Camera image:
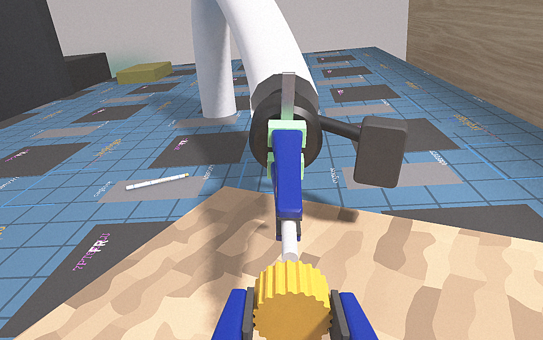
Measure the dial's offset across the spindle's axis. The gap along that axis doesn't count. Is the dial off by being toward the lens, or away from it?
Toward the lens, 31.7 mm.
